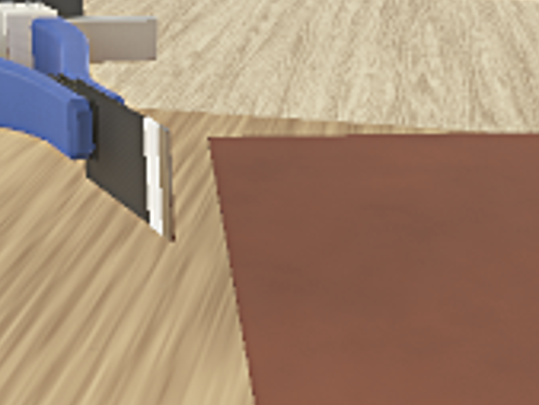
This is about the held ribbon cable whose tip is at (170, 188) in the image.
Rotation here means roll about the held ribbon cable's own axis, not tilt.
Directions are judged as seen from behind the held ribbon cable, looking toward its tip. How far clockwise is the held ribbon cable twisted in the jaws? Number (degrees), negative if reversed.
4.5
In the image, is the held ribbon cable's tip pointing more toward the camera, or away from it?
toward
